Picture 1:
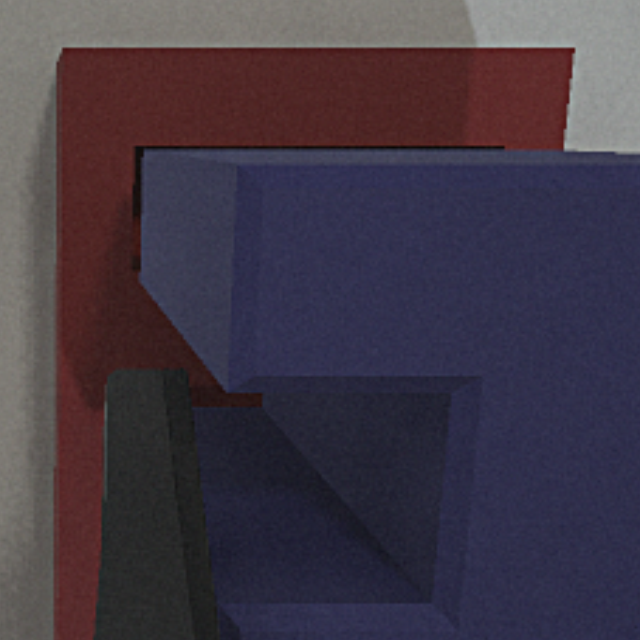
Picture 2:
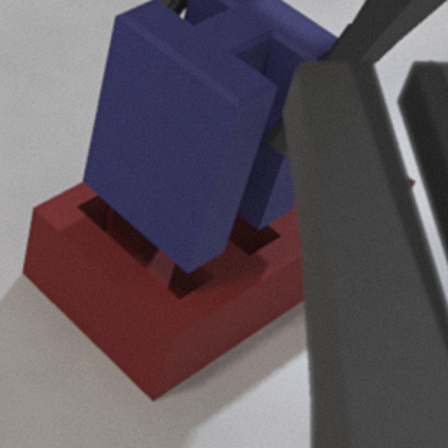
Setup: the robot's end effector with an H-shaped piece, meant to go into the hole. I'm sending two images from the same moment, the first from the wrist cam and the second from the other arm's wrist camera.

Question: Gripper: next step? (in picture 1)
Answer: It's lined up and straight, so push it straight in.
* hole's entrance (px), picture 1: (308, 329)
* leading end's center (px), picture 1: (326, 343)
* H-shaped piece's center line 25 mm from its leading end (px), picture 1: (403, 397)
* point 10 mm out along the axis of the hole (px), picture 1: (331, 345)
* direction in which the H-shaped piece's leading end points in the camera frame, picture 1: [0.00, -0.26, 0.97]
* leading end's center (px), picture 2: (185, 198)
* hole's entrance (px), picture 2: (178, 221)
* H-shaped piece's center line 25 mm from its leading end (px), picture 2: (206, 124)
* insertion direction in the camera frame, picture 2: [-0.07, 0.73, 0.68]
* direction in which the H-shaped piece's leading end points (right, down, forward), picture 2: [-0.07, 0.73, 0.68]
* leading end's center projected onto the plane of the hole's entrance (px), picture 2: (179, 221)
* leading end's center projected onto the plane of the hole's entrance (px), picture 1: (307, 330)
